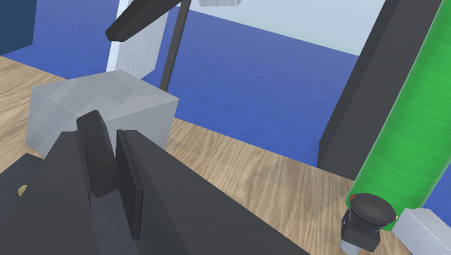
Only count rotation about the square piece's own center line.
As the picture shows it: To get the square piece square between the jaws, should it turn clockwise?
yes
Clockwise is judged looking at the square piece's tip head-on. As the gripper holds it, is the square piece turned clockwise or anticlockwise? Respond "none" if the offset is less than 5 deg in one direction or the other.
clockwise
